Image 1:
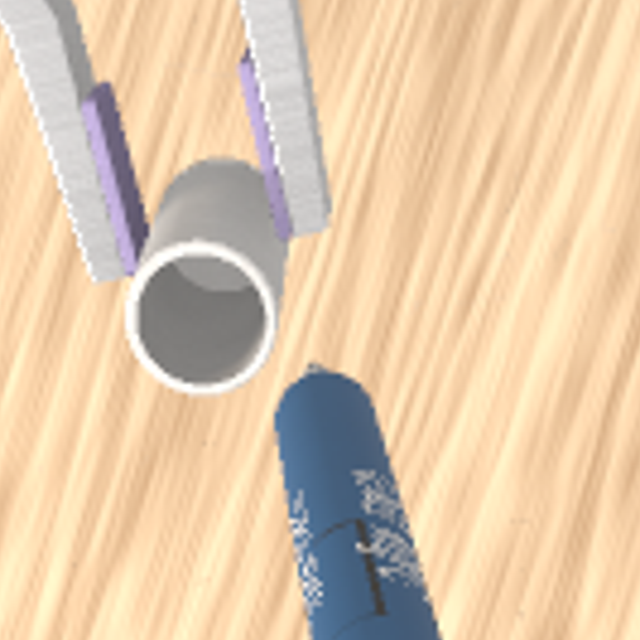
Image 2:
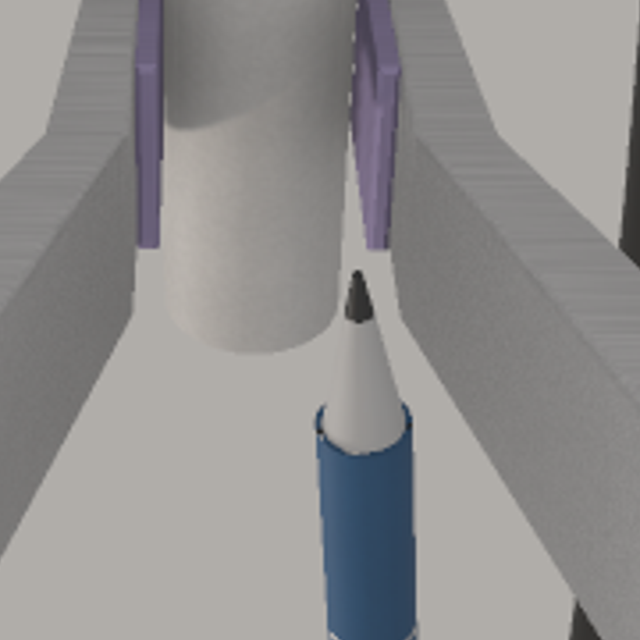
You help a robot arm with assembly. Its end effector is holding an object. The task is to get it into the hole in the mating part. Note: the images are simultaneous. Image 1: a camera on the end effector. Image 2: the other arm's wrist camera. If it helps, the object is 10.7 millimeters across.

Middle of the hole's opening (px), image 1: (201, 320)
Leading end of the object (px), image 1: (312, 365)
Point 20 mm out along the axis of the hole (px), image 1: (189, 370)
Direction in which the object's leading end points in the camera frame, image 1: [-0.09, -0.49, 0.87]
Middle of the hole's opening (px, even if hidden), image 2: (251, 299)
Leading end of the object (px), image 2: (357, 274)
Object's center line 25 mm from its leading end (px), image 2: (364, 447)
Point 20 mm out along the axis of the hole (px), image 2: (247, 446)
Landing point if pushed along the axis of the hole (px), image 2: (358, 255)
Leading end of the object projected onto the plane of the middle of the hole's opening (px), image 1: (312, 359)

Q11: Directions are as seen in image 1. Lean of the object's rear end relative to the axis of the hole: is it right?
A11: Yes

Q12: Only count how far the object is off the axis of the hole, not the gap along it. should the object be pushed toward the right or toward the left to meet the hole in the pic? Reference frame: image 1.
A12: toward the left

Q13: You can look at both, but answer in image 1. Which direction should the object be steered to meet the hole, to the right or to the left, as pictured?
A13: It should be steered to the left.

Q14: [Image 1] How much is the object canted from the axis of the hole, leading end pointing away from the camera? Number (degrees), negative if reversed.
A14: +1

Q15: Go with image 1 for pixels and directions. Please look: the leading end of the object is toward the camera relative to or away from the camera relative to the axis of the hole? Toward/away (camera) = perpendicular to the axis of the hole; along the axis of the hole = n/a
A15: Away

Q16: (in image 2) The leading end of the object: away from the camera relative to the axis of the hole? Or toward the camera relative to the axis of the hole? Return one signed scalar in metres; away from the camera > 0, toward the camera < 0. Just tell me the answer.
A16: +0.0079

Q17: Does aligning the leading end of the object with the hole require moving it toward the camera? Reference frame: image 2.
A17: Yes
